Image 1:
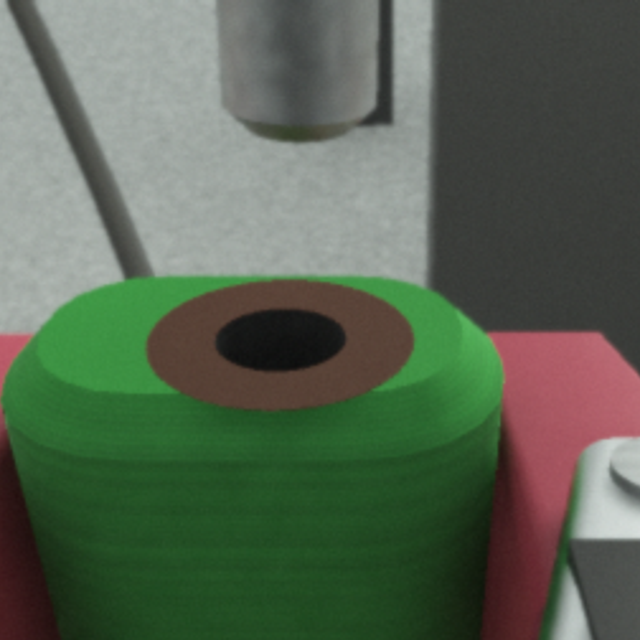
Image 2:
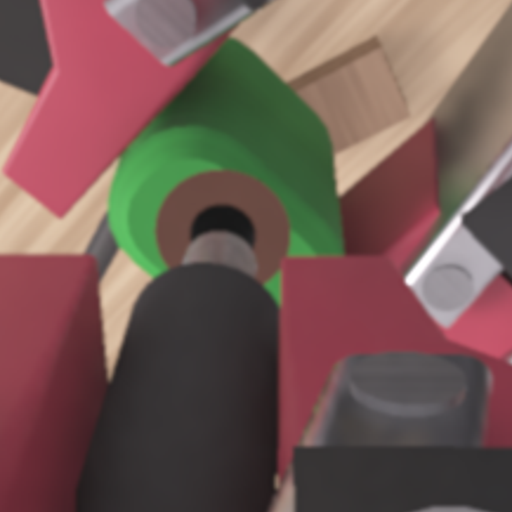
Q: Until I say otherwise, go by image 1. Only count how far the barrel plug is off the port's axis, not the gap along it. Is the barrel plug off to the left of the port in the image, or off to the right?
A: It's off to the right.
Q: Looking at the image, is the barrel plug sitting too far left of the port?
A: No
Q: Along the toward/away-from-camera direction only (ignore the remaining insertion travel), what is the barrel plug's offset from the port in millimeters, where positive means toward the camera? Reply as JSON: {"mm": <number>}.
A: {"mm": 2}
